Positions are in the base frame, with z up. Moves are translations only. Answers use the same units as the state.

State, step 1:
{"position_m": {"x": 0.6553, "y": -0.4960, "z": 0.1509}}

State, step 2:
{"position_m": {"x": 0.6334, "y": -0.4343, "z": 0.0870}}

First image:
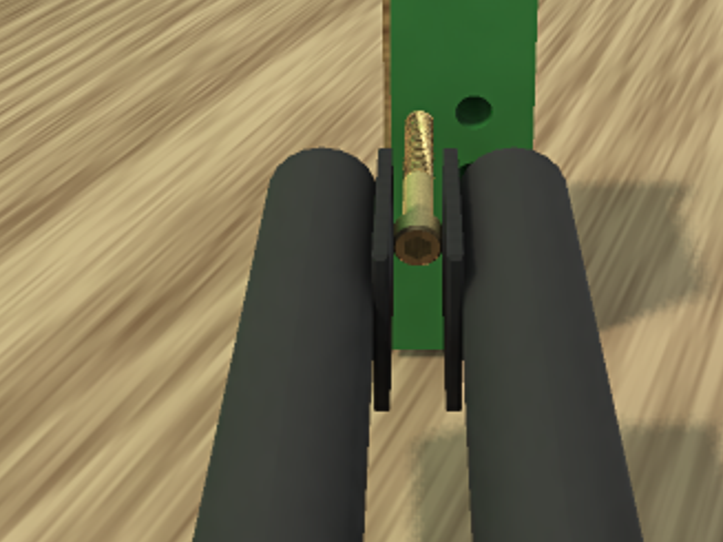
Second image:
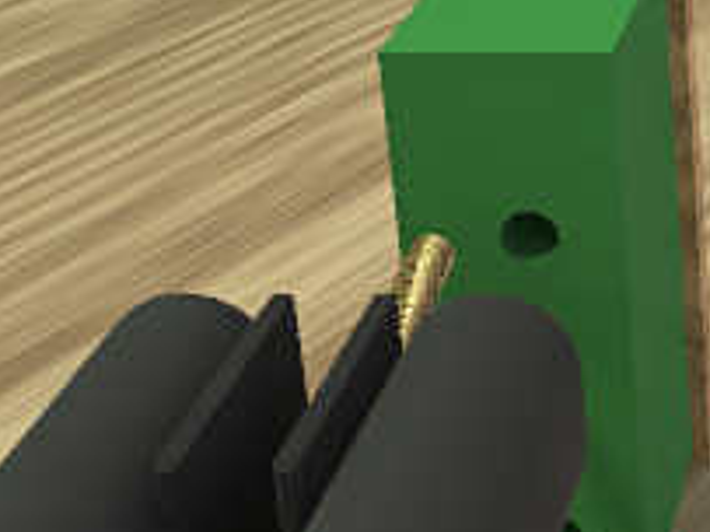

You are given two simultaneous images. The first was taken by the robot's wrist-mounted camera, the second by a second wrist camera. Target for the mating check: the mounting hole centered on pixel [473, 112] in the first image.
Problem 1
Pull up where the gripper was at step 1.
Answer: {"x": 0.6553, "y": -0.4960, "z": 0.1509}
